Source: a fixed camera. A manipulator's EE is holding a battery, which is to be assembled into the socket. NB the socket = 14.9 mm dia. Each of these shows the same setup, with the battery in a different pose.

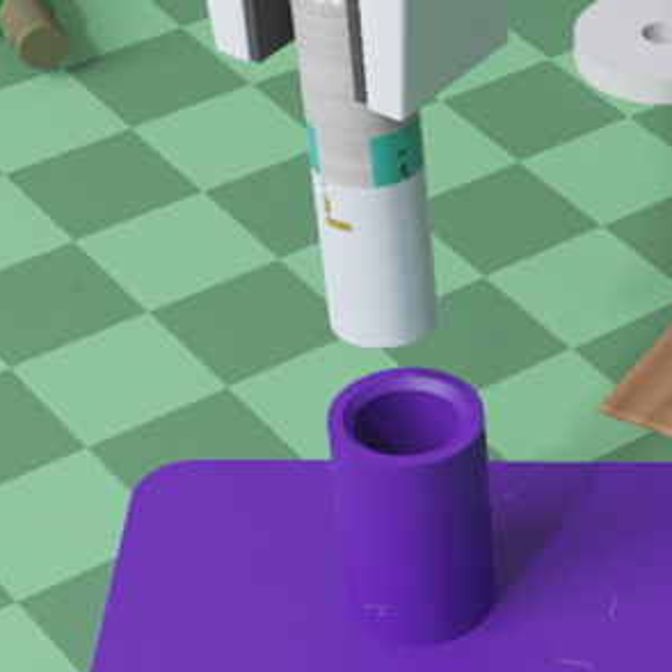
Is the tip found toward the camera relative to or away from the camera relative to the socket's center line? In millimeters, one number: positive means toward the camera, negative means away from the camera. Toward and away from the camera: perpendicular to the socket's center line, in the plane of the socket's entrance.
0.6
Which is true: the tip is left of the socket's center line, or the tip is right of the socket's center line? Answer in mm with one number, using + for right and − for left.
-1.6
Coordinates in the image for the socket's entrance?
(406, 415)
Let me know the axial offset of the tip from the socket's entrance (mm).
17.1 mm

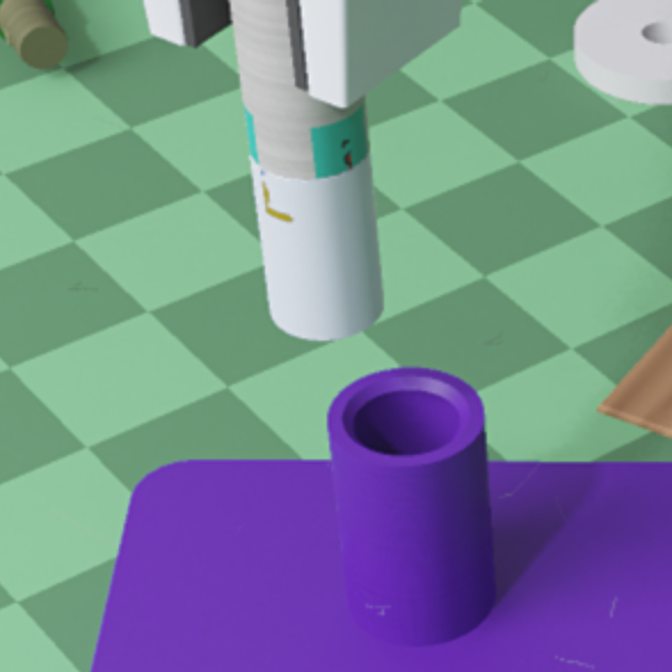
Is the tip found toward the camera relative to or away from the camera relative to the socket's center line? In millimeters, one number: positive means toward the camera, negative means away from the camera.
11.3
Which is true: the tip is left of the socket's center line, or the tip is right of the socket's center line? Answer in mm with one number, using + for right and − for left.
-8.8
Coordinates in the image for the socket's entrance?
(406, 415)
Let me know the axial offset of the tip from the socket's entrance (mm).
27.7 mm

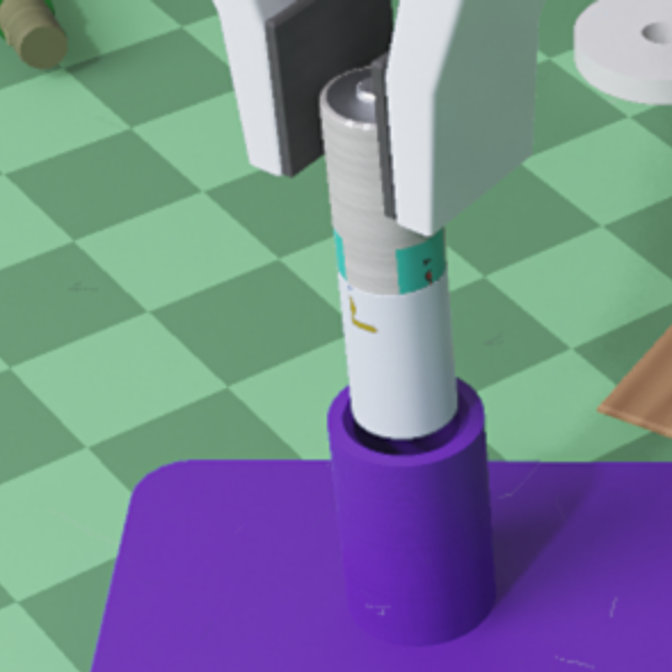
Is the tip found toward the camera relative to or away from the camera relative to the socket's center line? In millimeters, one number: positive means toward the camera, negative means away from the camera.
0.0
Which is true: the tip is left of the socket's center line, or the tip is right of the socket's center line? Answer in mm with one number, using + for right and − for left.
0.0
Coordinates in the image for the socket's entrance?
(406, 415)
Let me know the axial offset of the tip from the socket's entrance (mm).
1.5 mm

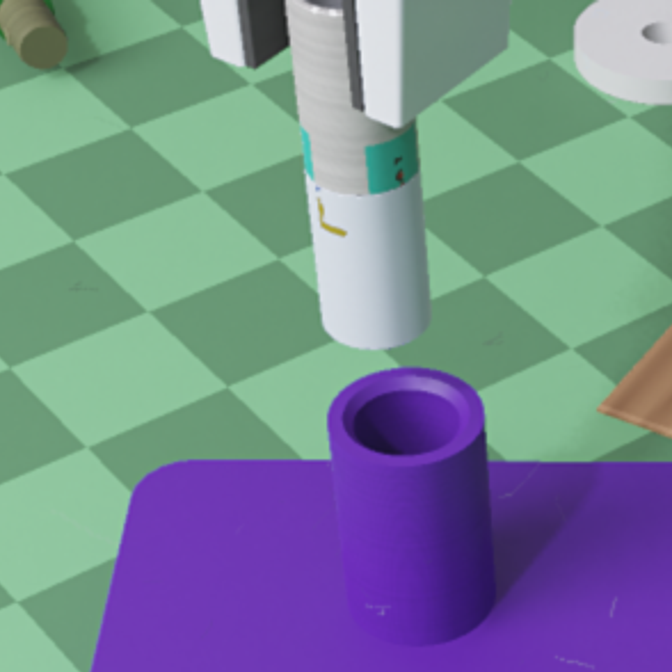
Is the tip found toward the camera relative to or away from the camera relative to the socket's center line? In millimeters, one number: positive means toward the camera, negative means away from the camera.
3.2
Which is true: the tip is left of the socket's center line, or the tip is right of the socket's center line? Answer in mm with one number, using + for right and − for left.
-2.6
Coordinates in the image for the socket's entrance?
(406, 415)
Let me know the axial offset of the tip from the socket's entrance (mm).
19.5 mm

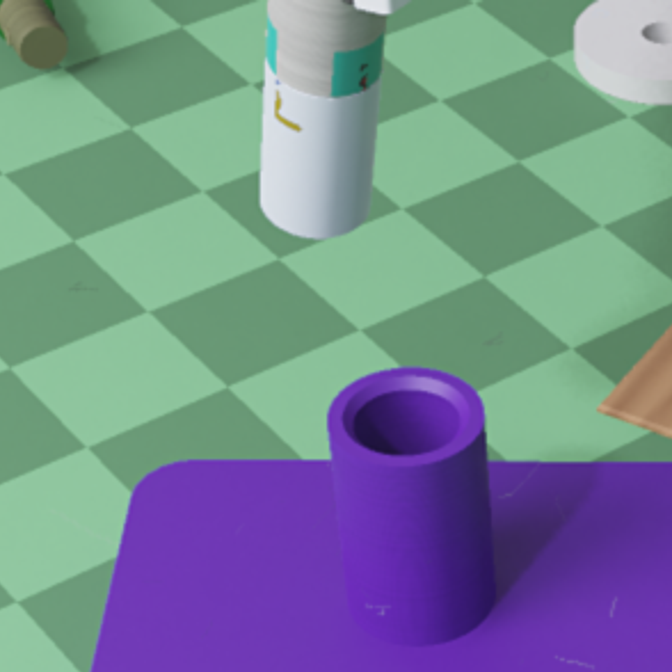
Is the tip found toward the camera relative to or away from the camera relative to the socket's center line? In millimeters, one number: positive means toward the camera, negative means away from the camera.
-7.7
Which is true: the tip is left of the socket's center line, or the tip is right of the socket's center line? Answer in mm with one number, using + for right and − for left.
-9.2
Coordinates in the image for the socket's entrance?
(406, 415)
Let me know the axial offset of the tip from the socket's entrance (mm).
30.9 mm

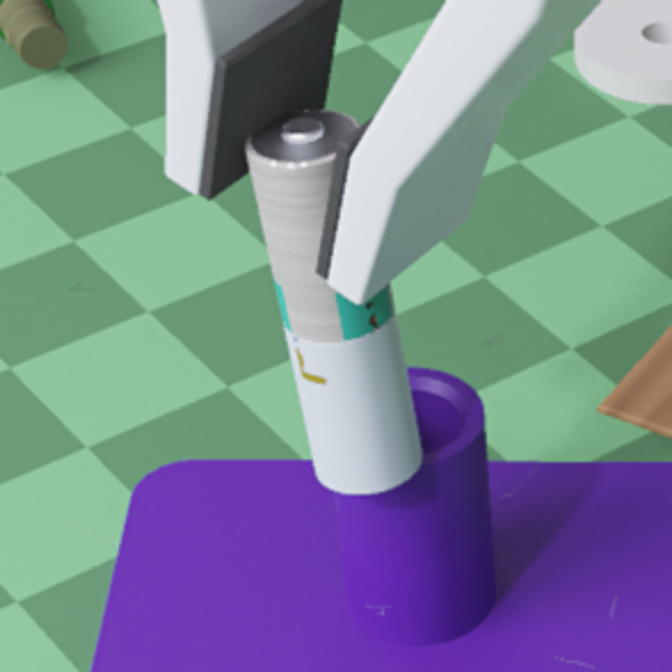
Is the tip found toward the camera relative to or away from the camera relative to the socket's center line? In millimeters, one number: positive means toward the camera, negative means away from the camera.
10.9
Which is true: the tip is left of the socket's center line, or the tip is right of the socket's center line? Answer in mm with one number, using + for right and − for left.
-5.5
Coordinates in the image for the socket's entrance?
(406, 415)
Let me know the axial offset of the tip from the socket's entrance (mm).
0.9 mm

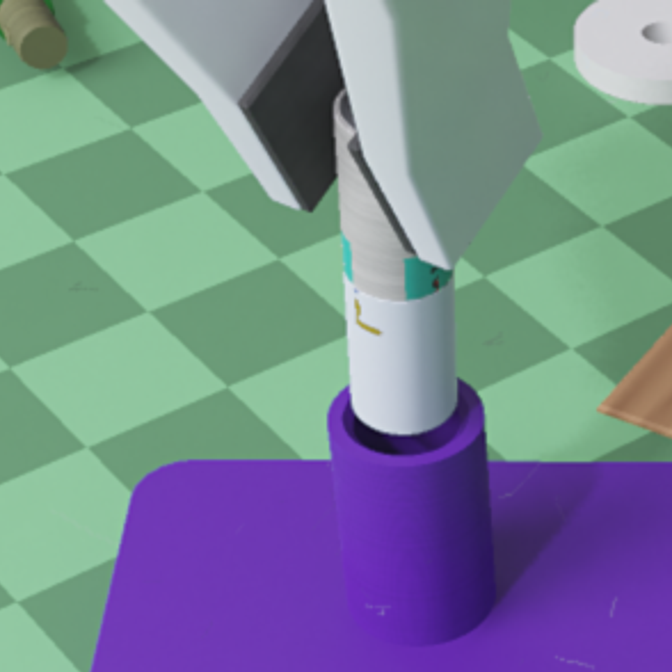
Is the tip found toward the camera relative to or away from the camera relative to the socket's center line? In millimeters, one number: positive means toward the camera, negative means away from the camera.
0.0
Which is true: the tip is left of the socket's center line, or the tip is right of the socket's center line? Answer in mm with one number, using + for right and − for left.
0.0
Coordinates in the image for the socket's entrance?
(406, 415)
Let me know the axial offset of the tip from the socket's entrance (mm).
2.8 mm

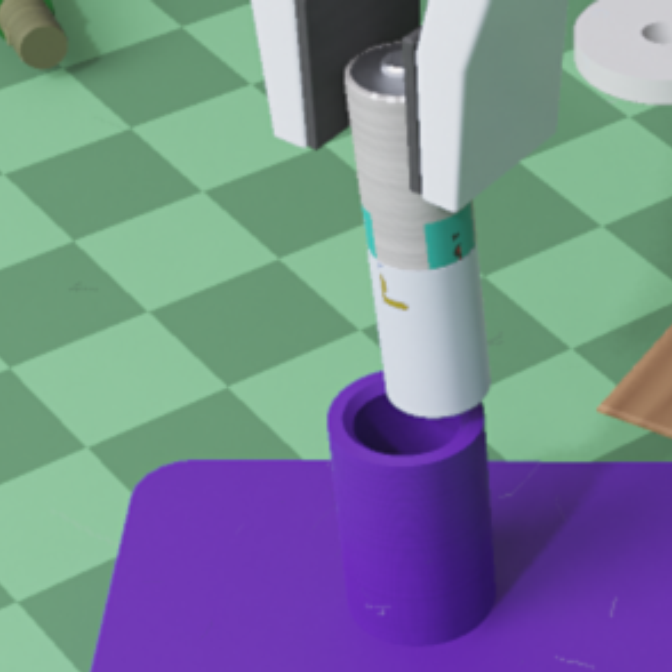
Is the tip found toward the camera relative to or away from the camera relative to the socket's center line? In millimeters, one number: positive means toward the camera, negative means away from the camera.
-1.2
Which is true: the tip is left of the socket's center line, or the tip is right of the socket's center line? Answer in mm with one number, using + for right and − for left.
4.9
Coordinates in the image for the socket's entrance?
(406, 415)
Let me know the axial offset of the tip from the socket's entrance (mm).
3.6 mm
